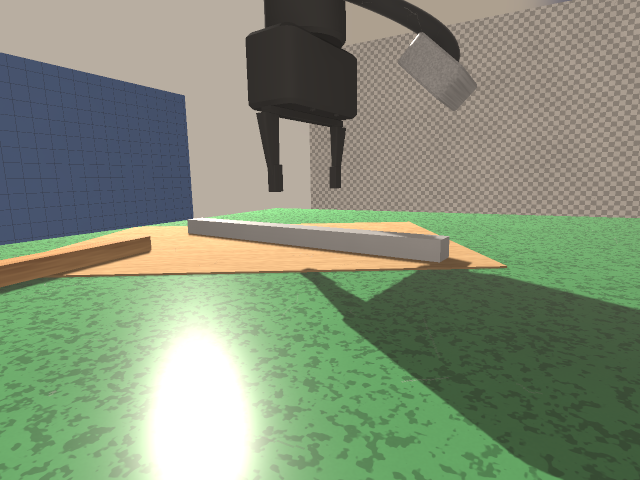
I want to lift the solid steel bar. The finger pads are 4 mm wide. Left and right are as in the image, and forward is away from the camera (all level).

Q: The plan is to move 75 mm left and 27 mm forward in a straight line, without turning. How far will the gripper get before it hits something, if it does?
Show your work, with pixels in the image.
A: Path of the gripper's tip: [308, 189] to [229, 190]
Height above the table: 48 mm to 48 mm
Nothing is in the way.
Answer: All the way
